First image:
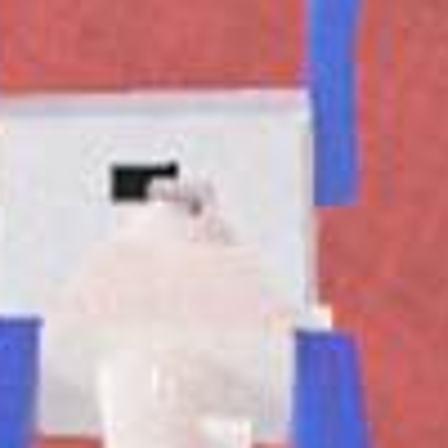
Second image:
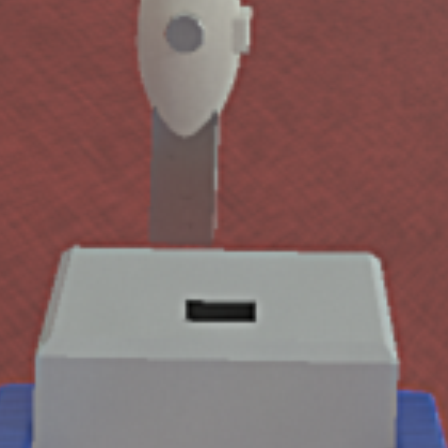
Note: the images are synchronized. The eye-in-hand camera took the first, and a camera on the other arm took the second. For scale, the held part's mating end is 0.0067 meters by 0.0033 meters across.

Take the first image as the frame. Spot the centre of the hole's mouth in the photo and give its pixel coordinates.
(144, 183)
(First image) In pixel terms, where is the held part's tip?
(182, 196)
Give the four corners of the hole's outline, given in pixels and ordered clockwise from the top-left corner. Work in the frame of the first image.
(110, 163), (178, 162), (179, 203), (110, 204)
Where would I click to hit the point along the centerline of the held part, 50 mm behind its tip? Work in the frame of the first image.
(169, 335)
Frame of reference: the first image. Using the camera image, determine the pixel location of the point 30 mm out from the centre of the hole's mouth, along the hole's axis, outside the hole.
(131, 251)
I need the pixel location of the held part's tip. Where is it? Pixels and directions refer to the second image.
(182, 237)
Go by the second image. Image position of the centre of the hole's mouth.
(220, 311)
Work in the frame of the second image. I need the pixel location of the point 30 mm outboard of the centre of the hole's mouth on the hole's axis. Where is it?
(231, 29)
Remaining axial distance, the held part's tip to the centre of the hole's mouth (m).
0.0079 m
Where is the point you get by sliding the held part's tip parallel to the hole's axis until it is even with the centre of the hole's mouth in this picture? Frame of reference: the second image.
(179, 311)
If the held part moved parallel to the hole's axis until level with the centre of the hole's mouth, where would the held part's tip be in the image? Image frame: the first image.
(184, 180)
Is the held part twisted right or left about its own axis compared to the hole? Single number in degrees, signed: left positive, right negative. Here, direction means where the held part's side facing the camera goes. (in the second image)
4
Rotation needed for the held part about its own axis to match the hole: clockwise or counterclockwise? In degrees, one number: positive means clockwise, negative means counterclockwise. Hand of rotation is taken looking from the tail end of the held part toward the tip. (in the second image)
-4
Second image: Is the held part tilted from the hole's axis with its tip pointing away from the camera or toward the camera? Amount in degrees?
0°
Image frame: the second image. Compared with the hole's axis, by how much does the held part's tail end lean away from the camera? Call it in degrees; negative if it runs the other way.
0
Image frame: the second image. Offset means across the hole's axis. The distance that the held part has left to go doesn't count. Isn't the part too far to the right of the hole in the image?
No
